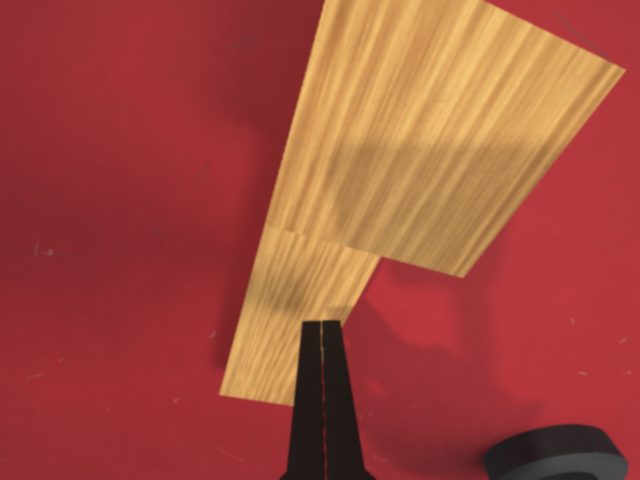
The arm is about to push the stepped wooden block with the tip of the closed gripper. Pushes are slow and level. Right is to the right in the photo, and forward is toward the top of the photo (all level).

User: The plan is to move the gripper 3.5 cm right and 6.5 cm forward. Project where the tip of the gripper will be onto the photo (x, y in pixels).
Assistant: (497, 132)

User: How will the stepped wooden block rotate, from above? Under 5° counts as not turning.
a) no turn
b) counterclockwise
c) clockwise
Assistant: b

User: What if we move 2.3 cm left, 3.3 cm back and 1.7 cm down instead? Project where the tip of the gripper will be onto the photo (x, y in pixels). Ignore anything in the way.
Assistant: (267, 357)
